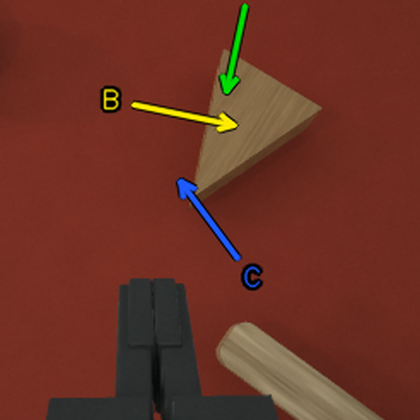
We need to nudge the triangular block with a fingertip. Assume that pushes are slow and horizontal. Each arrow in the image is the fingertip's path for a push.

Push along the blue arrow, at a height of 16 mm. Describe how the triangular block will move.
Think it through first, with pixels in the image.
The push goes from (237, 258) to (180, 181).
In the image, it goes mostly up.
The center of mass is at (241, 126).
The push's line passes left of the center of mass.
Pushing up, left of the center of mass, turns it clockwise.
Answer: It slides, and turns clockwise by about 20° (seen from above).
